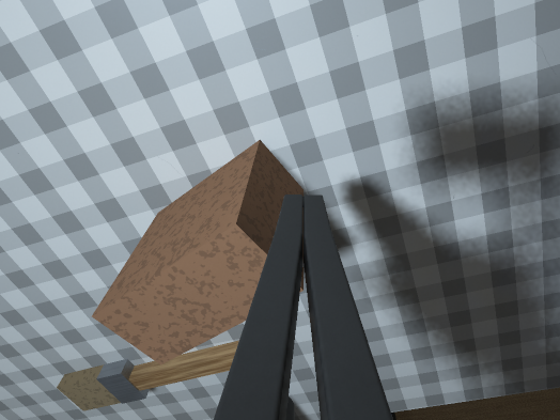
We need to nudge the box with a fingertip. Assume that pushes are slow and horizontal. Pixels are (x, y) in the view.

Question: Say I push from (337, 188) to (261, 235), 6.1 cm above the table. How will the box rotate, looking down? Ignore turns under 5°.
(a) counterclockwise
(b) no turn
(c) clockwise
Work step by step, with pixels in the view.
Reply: In the view, it goes mostly left.
The center of mass is at (214, 242). Projected to the push's height, it's at (205, 269).
The push's line passes through the center of mass.
Pushing left, through the center of mass, slides it with almost no turn.
Answer: b
